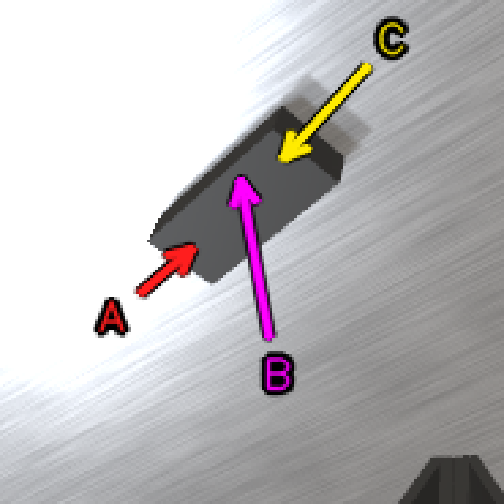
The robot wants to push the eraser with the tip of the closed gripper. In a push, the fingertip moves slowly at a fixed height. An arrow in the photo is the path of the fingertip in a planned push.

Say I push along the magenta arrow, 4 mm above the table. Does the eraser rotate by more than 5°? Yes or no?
Yes
